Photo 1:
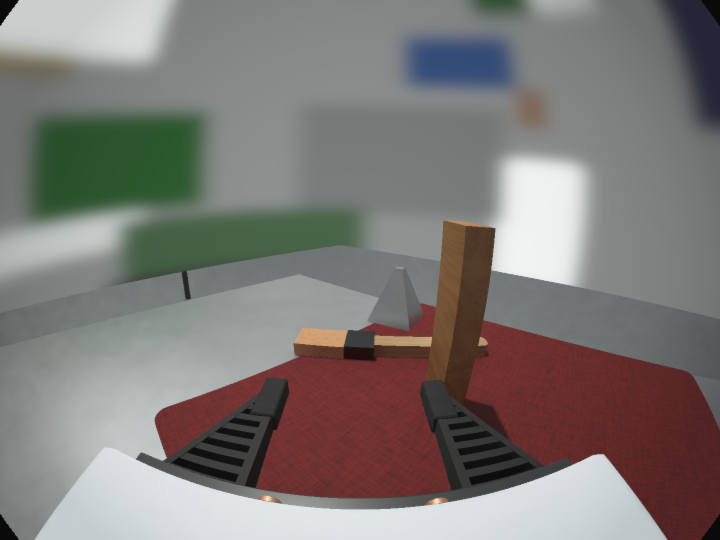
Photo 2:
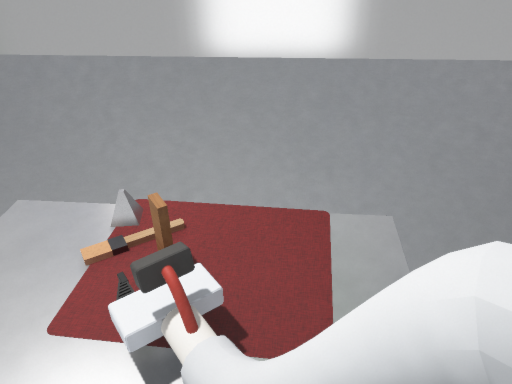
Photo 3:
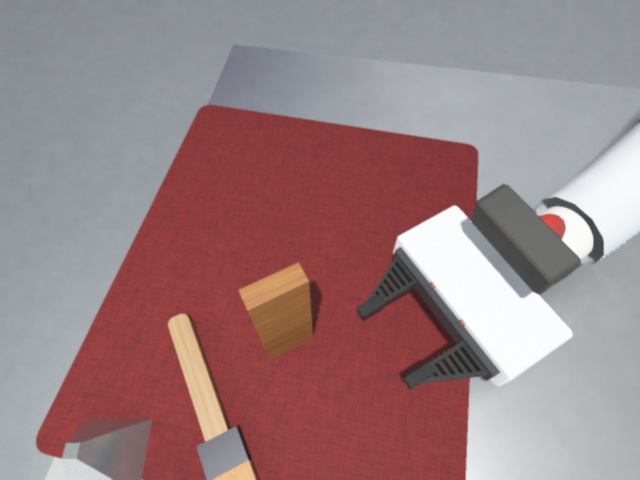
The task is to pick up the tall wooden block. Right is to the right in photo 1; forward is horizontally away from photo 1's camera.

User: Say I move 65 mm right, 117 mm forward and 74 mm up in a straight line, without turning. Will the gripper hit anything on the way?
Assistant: Yes
